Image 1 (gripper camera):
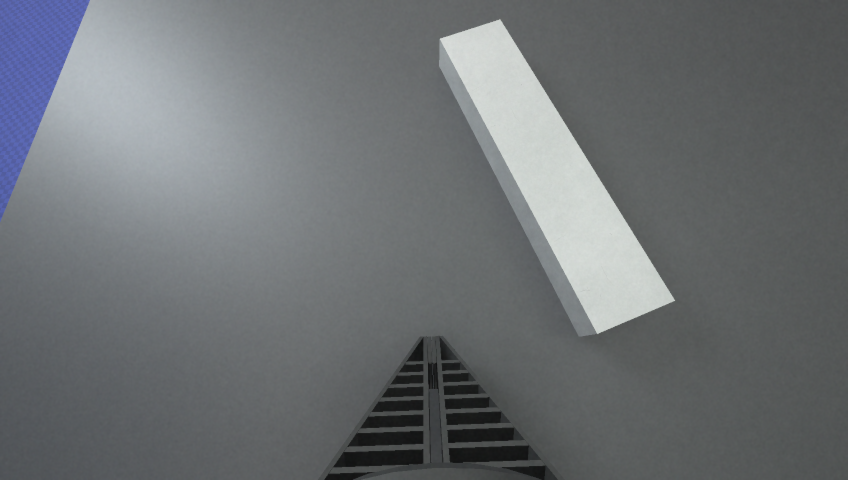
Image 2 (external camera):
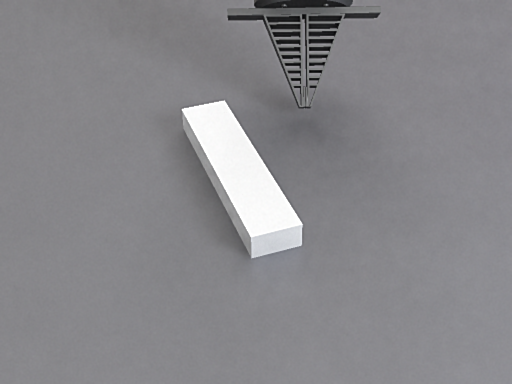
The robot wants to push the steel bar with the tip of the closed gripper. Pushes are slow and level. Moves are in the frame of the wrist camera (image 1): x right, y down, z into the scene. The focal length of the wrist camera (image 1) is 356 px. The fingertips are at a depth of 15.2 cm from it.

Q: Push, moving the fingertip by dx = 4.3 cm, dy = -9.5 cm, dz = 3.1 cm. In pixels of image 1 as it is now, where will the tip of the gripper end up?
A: (513, 145)

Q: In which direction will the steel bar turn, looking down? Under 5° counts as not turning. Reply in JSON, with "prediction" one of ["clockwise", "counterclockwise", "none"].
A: {"prediction": "clockwise"}

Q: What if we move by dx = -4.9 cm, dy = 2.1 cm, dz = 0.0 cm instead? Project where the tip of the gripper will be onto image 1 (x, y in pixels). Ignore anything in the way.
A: (318, 397)
